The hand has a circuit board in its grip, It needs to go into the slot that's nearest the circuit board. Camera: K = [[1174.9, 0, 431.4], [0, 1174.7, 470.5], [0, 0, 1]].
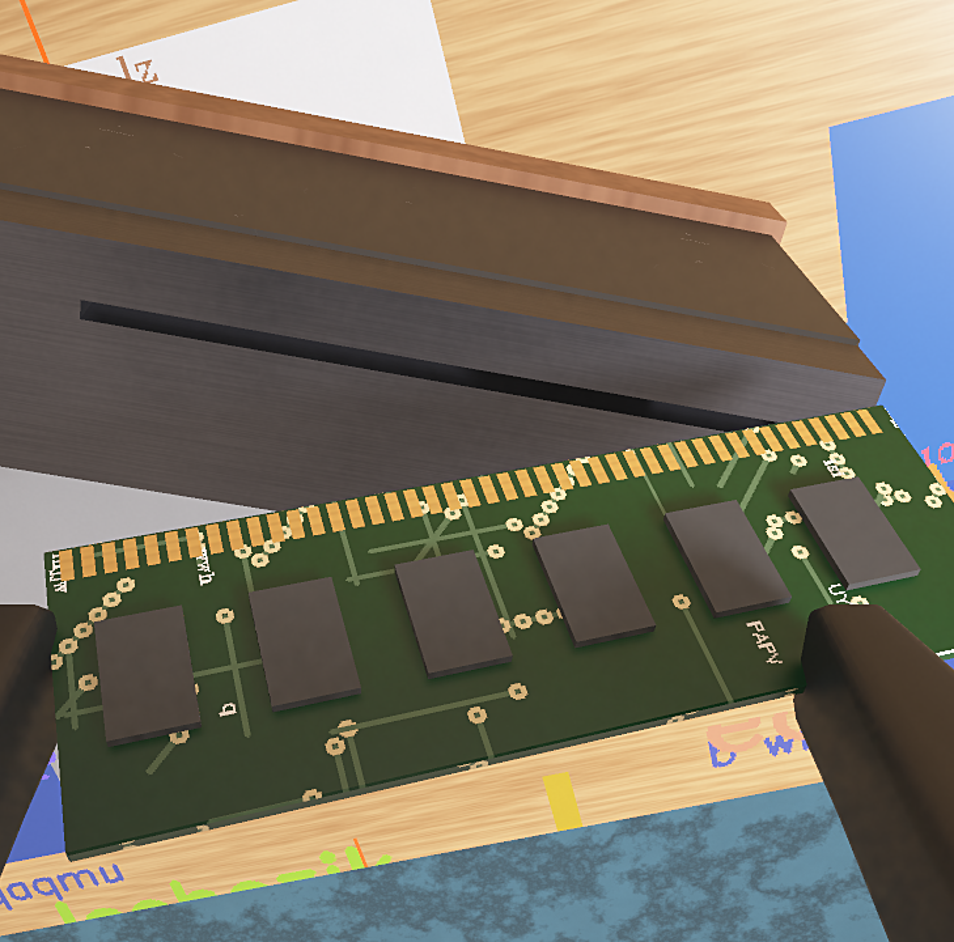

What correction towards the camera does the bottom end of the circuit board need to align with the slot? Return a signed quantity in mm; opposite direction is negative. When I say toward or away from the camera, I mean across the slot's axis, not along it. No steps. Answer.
+1.0
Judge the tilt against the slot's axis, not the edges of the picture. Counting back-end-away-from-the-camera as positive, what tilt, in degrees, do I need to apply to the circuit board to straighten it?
-22 degrees
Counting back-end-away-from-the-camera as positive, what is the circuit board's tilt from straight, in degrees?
22 degrees
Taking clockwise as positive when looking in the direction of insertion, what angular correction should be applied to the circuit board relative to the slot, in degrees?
11°
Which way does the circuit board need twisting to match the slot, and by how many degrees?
Clockwise, 11°
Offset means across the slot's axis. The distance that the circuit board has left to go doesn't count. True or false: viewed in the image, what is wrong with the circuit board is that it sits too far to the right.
True
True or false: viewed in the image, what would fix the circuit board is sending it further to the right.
False
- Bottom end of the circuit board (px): (494, 476)
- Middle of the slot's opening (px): (458, 375)
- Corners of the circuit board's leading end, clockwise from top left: (67, 547), (863, 406), (859, 416), (70, 557)
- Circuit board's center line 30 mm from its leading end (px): (596, 726)
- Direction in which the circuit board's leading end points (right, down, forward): [-0.26, -0.73, 0.63]
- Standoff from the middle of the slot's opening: 24.4 mm
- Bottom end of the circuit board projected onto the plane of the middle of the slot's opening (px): (485, 381)
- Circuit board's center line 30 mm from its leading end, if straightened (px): (512, 652)
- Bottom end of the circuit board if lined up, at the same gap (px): (463, 470)
